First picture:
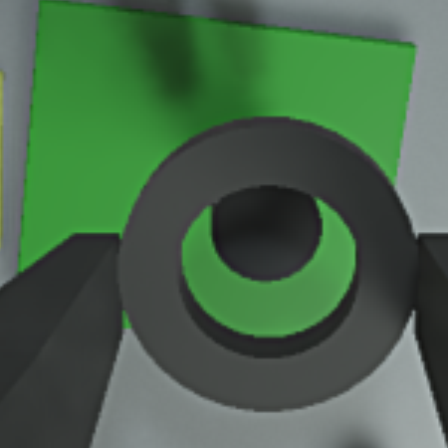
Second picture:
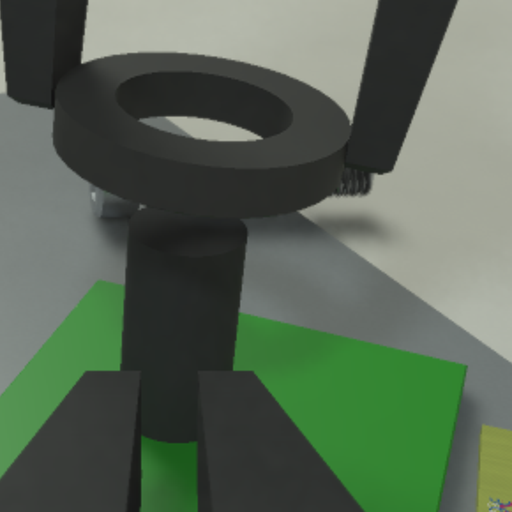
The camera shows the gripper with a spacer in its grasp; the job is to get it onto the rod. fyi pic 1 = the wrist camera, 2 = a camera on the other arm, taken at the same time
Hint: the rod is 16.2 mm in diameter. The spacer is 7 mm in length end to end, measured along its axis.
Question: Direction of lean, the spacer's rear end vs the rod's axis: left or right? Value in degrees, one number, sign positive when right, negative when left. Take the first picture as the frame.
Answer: -3
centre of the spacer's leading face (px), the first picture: (268,255)
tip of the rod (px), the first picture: (266,228)
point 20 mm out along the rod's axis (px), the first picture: (276,279)
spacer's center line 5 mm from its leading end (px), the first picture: (268,269)
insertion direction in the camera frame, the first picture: [-0.06, -0.20, 0.98]
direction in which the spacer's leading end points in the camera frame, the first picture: [0.00, -0.20, 0.98]
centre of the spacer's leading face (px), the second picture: (197,151)
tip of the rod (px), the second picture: (188,227)
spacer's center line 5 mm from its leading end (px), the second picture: (202,115)
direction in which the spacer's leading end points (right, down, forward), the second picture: [-0.12, 0.87, 0.47]
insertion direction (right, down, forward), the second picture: [-0.07, 0.89, 0.46]
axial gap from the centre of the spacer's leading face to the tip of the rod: 11 mm
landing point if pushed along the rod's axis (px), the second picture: (190,228)
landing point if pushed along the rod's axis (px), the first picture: (264,228)

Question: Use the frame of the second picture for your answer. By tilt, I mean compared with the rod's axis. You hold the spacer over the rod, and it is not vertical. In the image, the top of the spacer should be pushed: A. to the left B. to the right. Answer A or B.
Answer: A
